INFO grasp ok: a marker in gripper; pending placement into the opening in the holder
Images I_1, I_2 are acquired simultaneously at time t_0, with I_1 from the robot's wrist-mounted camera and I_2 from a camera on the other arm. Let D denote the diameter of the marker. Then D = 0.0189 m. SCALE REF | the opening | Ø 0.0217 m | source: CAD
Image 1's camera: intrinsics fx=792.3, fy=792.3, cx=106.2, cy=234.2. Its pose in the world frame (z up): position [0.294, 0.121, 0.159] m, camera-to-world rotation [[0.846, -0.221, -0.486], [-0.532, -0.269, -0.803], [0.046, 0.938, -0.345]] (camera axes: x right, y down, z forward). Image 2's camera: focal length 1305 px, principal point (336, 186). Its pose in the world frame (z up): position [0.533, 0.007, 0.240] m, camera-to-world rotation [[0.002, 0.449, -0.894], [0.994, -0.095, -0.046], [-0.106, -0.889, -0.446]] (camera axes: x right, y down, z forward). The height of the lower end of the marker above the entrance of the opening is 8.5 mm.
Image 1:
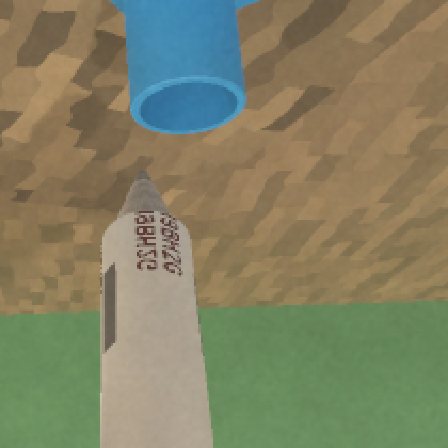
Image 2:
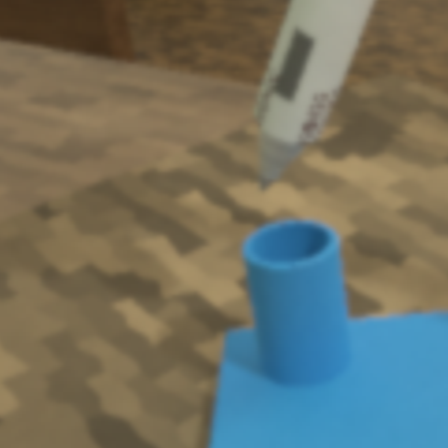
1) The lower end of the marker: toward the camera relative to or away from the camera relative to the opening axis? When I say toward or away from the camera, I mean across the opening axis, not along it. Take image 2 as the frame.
away
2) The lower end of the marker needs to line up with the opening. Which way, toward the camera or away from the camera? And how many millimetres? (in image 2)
toward, 16.9 mm
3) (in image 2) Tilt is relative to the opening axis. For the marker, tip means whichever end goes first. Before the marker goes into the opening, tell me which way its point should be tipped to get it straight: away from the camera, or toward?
Toward
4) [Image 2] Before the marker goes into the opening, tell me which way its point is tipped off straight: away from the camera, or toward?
Away
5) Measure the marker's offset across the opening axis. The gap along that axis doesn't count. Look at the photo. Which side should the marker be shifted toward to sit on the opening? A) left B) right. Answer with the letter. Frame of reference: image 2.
B
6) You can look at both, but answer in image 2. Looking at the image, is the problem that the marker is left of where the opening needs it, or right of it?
It's left of it.
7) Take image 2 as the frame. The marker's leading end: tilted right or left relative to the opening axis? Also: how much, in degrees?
left, 22°
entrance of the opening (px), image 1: (188, 108)
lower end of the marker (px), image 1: (142, 172)
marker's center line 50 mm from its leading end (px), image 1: (151, 338)
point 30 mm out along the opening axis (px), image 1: (200, 235)
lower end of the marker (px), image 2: (263, 189)
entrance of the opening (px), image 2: (290, 242)
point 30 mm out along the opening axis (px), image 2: (275, 140)
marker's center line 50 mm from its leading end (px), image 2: (317, 41)
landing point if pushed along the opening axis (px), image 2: (267, 216)
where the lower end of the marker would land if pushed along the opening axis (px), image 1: (140, 139)
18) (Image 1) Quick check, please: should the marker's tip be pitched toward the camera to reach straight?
Yes
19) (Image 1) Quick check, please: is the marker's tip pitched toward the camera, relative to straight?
No
